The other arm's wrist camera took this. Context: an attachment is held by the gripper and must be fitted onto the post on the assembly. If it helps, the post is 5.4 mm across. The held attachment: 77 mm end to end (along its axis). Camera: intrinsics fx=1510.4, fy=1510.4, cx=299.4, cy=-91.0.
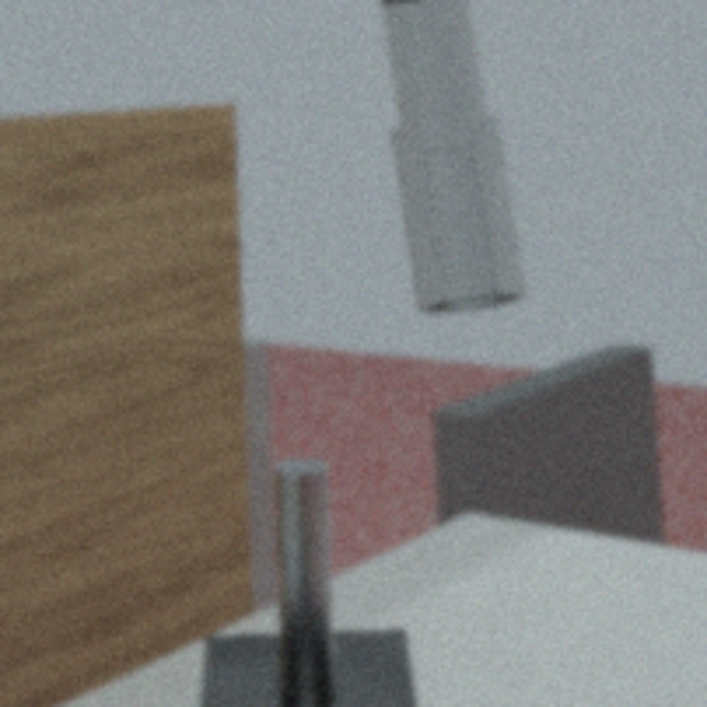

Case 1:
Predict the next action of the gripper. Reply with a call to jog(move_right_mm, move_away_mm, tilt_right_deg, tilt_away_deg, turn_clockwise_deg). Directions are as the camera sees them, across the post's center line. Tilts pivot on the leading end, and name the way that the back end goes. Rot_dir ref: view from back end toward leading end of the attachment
jog(-19.1, -22.9, 7, -5, 0)
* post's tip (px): [301, 466]
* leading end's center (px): [472, 303]
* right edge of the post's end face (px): [327, 465]
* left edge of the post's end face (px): [274, 466]
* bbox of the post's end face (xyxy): [274, 458, 327, 474]
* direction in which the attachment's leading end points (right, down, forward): [0.14, 0.98, -0.15]
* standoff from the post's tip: 11.5 mm
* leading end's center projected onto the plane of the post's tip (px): [476, 404]
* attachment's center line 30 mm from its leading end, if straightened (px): [462, 45]
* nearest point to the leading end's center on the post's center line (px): [297, 351]
